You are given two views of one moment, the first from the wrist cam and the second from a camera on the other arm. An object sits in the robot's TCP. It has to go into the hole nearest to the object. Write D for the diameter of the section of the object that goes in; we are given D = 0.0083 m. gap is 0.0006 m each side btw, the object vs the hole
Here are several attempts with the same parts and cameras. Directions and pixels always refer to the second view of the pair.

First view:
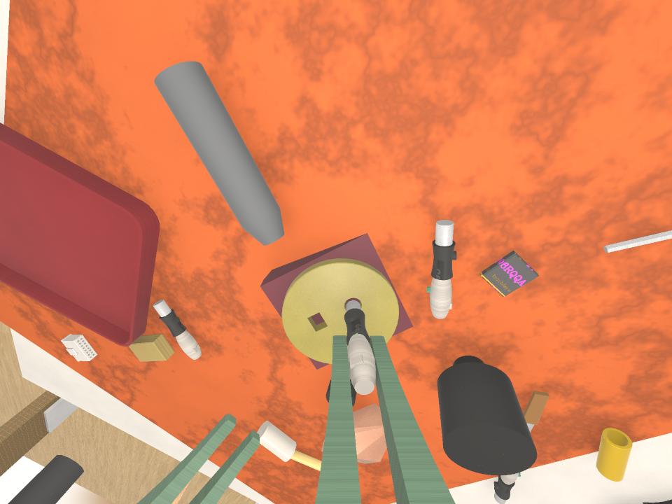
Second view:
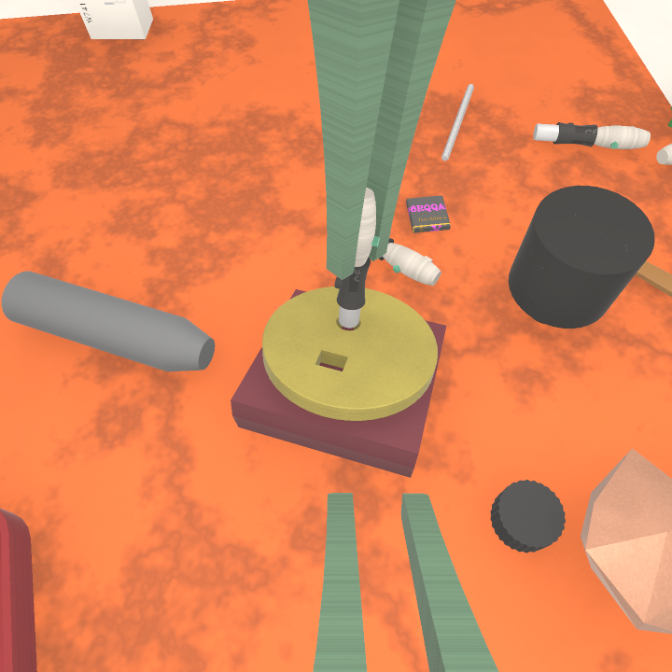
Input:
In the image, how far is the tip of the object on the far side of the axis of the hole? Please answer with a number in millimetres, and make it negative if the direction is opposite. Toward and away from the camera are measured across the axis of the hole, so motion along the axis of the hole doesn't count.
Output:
-0.1
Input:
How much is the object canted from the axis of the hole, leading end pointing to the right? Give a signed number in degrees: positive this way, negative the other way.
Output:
0

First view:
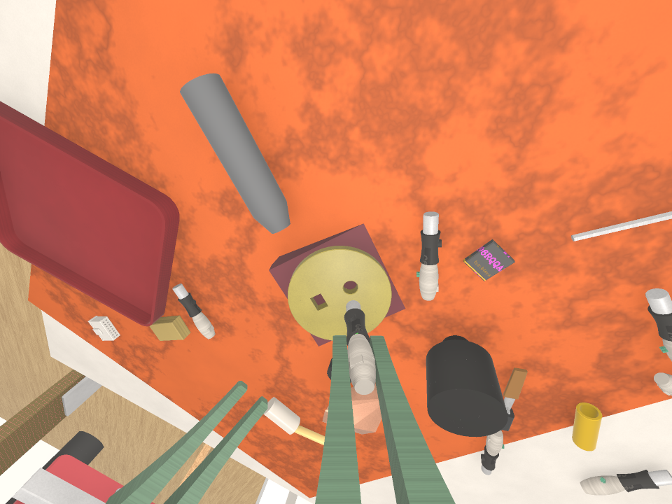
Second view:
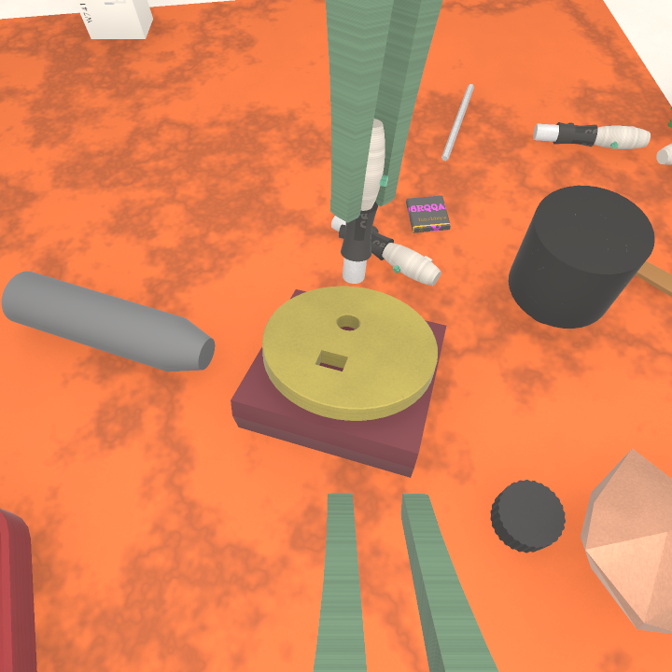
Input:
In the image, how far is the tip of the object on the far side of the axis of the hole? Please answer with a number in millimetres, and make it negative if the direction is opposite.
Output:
0.0
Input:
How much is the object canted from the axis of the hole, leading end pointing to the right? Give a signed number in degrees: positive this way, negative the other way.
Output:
0
